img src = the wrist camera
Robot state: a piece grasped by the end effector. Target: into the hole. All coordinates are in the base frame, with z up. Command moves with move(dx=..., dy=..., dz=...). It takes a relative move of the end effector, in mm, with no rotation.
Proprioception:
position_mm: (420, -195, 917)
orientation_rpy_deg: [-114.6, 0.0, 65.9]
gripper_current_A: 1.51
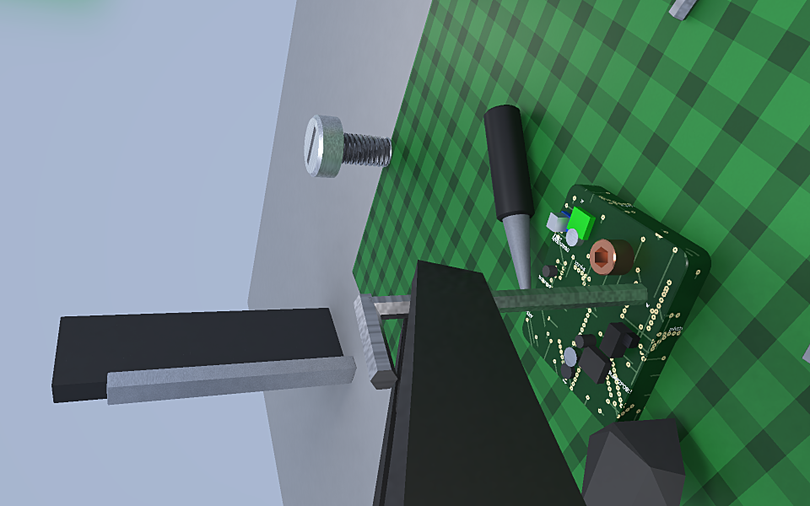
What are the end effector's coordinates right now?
(420, -195, 917)
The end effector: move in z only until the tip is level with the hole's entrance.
move(dx=0, dy=0, dz=-7)
